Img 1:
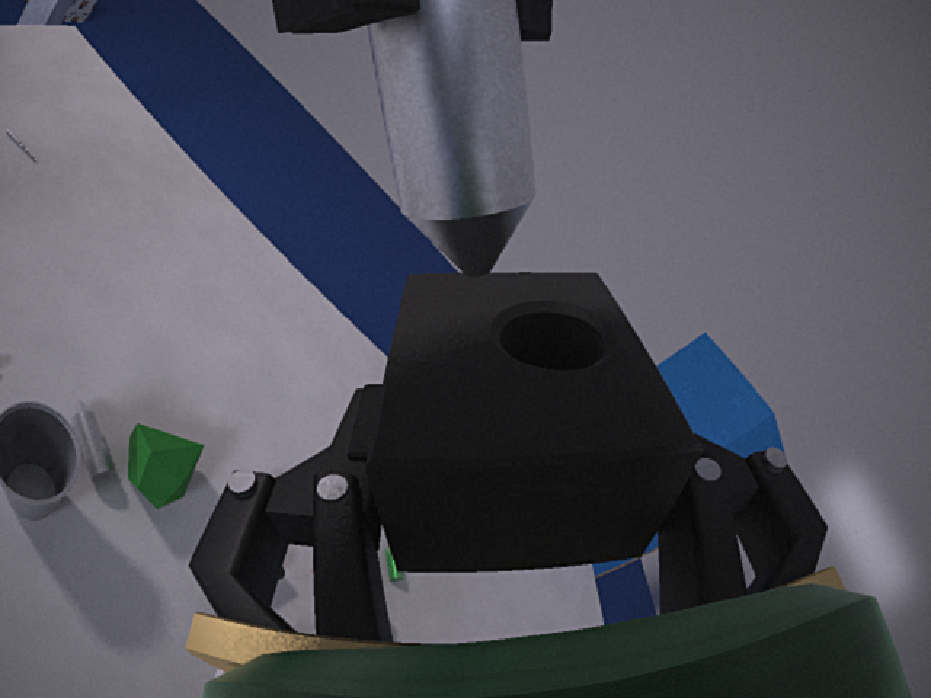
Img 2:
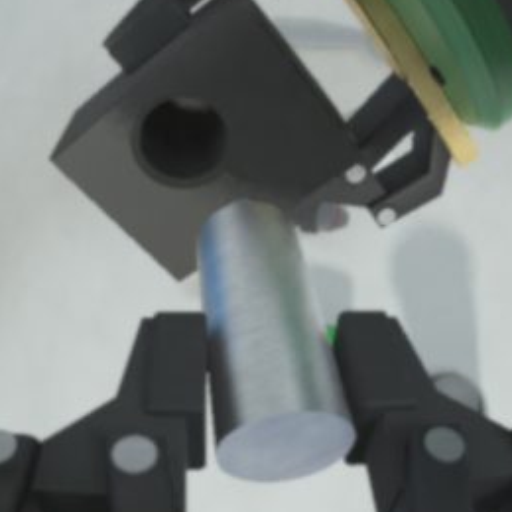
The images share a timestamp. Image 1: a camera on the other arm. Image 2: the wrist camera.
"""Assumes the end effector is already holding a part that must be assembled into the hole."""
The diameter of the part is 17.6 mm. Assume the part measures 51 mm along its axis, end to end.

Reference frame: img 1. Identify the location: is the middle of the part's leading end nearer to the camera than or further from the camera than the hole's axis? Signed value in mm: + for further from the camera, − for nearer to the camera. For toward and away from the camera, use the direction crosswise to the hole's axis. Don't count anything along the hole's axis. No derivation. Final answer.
-5

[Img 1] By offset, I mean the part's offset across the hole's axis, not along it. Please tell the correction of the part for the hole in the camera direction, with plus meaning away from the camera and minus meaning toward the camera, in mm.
+5 mm

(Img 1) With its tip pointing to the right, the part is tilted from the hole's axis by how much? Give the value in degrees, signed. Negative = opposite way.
7

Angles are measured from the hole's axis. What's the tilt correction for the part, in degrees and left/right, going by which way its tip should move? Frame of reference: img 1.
7° left
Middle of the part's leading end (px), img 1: [477, 270]
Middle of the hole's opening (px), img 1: [554, 331]
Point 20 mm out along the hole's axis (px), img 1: [566, 213]
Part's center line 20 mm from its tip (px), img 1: [458, 127]
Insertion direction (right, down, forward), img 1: [0.01, 0.82, 0.57]
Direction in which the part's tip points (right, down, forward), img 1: [0.13, 0.81, 0.57]
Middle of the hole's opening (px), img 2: [182, 142]
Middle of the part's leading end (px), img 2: [239, 207]
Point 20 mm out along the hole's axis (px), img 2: [178, 191]
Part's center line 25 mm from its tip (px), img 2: [258, 303]
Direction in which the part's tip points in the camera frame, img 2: [-0.08, -0.65, 0.76]
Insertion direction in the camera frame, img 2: [-0.01, -0.58, 0.82]
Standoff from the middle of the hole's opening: 12 mm
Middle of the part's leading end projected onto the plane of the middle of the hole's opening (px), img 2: [236, 176]
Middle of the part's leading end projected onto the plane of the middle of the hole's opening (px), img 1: [477, 344]
